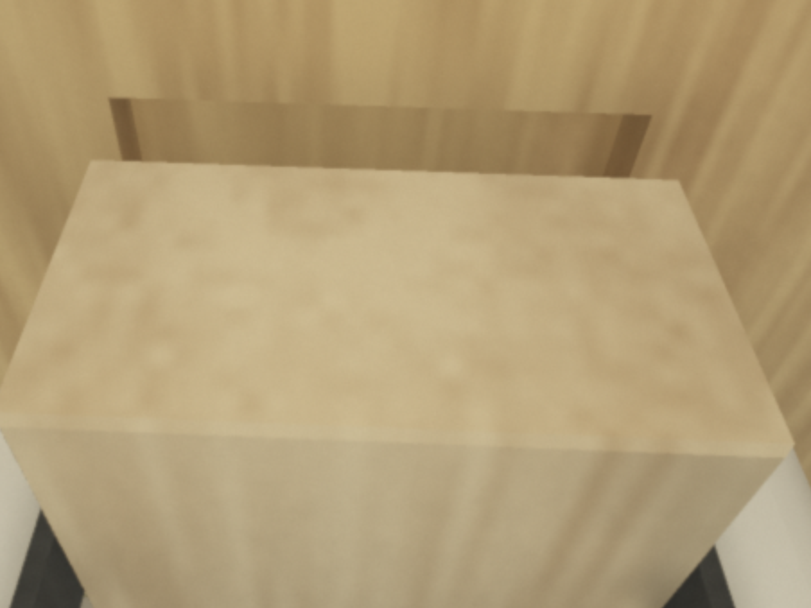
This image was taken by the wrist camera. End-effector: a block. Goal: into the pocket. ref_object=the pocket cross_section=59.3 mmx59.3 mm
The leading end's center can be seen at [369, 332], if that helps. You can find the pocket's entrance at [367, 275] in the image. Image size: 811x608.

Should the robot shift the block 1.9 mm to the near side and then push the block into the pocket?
No. That move goes the wrong way. Move the block 1.9 mm to the far side. Then push it straight in.

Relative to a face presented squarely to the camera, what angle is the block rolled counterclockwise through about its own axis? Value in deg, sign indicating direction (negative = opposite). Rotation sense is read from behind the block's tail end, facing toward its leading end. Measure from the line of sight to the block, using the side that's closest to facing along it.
-3
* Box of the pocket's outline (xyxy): [107, 97, 652, 398]
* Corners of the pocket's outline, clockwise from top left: [107, 97], [652, 114], [547, 398], [171, 384]
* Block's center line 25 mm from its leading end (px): [370, 560]
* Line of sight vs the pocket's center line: 53°
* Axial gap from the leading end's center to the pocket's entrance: 10.0 mm
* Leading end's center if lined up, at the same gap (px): [367, 341]
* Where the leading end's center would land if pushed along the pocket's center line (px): [369, 266]
